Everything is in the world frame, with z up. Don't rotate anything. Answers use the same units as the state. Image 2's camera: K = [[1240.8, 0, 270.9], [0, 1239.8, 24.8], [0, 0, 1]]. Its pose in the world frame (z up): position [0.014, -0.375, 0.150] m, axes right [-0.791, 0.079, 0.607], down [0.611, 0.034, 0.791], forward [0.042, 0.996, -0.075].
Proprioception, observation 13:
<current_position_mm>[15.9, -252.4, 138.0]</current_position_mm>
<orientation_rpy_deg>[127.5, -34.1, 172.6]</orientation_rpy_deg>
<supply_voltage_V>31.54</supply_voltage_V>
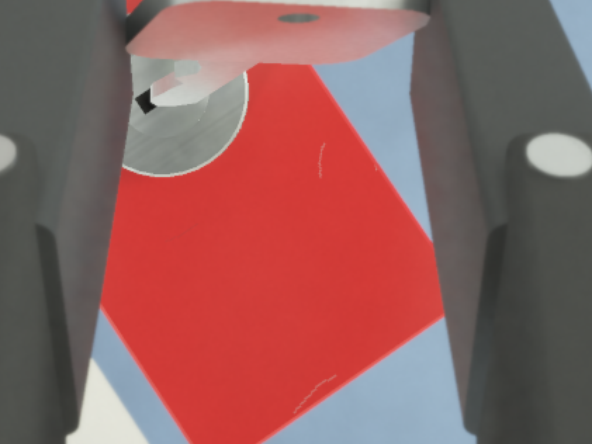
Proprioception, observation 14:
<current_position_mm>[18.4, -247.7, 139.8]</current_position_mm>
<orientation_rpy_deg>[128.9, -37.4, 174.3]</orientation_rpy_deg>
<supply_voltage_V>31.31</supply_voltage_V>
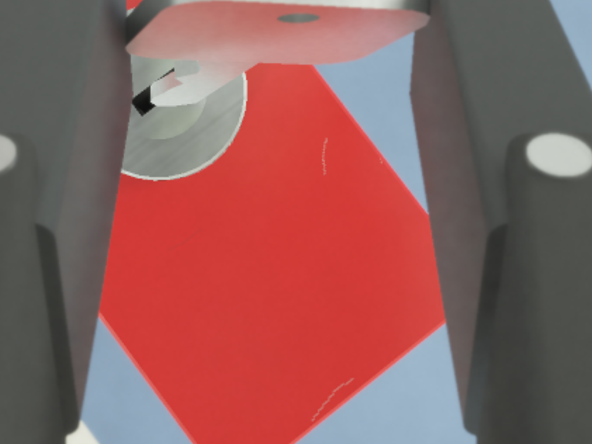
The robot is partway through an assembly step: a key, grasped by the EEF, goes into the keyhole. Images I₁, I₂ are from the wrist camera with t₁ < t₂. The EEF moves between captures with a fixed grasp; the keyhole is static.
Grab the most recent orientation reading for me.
[128.9, -37.4, 174.3]
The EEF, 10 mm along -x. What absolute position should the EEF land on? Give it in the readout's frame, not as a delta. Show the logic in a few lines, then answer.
Now at [18.4, -247.7, 139.8]
Move by [-10.0, 0.0, 0.0]
x: 18.4 - 10.0 = 8.4
y: -247.7 + 0.0 = -247.7
z: 139.8 + 0.0 = 139.8
So: [8.4, -247.7, 139.8]
